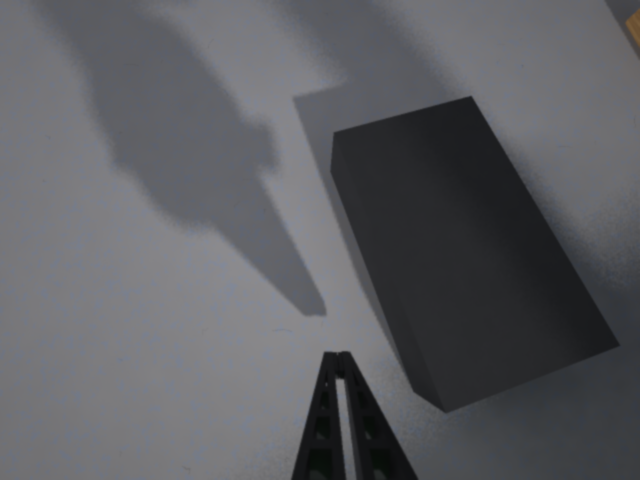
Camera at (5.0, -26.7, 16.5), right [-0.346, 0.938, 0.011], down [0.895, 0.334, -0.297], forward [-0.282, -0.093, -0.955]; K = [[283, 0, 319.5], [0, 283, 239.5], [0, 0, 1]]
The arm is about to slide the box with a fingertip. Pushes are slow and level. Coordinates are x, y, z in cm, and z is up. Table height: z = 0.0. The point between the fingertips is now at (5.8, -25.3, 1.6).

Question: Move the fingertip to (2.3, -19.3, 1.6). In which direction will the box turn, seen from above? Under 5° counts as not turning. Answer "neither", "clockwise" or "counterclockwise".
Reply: counterclockwise

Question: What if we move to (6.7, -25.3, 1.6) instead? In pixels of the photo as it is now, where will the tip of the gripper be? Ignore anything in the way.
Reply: (331, 373)
